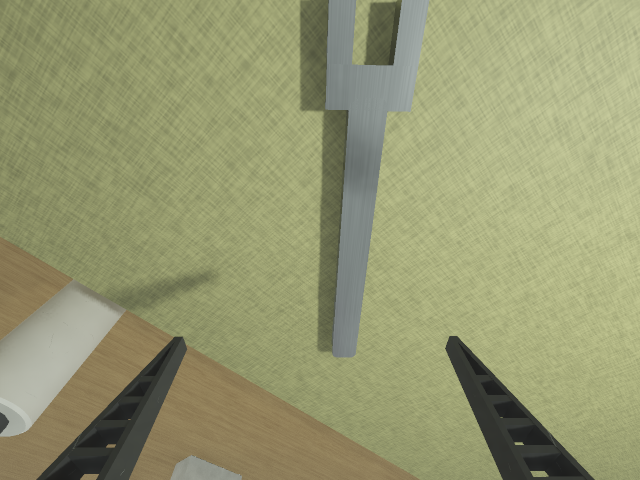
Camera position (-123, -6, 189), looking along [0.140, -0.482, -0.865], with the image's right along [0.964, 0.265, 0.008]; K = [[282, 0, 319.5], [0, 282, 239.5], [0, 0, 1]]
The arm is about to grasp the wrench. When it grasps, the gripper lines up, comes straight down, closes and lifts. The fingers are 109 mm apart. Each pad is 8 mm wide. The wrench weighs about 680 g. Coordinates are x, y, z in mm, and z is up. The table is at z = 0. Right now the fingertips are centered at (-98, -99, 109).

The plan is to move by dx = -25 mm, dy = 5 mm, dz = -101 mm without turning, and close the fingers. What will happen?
A finger hits the wrench on the way in.

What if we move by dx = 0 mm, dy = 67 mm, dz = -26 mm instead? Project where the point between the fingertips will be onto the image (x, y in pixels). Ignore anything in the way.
(362, 172)

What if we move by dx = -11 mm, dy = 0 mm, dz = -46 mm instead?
(297, 271)

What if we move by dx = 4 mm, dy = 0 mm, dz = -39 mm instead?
(324, 285)

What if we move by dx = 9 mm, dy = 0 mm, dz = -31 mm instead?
(333, 296)

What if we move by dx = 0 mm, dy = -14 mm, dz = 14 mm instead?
(307, 394)

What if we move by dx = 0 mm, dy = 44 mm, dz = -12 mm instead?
(346, 241)

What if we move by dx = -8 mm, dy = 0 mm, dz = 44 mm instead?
(288, 466)

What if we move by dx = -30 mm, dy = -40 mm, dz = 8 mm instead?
(227, 405)
